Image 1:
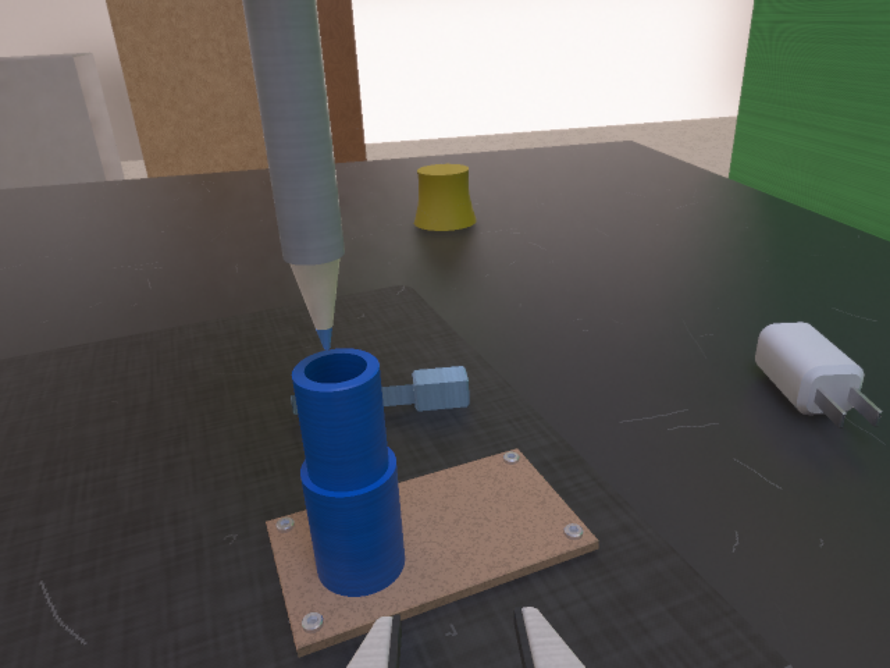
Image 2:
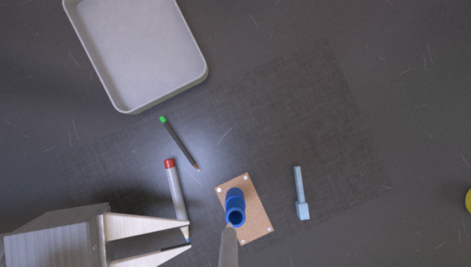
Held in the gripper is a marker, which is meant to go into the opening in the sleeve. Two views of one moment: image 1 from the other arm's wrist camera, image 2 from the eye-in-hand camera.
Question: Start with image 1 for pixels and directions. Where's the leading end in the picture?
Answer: [326, 348]
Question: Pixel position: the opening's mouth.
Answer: [335, 367]
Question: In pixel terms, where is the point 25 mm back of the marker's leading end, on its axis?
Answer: [313, 248]
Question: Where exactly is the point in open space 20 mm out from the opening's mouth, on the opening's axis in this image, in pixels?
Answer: [326, 294]
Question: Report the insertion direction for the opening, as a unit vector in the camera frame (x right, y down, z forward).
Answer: [0.04, 0.90, 0.44]
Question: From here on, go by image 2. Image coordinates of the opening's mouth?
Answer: [235, 217]
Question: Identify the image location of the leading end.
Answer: [229, 221]
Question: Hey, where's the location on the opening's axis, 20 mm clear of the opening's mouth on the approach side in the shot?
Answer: [235, 227]
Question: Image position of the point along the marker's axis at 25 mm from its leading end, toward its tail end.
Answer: [229, 235]
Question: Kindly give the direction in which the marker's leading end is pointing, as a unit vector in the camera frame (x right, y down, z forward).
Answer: [-0.02, -0.01, 1.00]
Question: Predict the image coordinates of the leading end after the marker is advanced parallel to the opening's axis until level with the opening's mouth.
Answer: [229, 217]
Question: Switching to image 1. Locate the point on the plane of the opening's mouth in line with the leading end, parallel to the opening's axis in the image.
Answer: [331, 379]
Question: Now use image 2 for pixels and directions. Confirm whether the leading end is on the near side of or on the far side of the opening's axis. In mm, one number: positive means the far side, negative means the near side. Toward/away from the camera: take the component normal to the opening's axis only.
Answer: 0.1
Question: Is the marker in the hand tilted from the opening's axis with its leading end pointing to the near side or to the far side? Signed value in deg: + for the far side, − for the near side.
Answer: 0
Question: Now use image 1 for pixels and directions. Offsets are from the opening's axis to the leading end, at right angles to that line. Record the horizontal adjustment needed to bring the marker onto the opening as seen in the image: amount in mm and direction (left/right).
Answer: 1.5 mm right
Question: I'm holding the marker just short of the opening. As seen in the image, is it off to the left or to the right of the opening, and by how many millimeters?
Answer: To the left, 1.5 mm
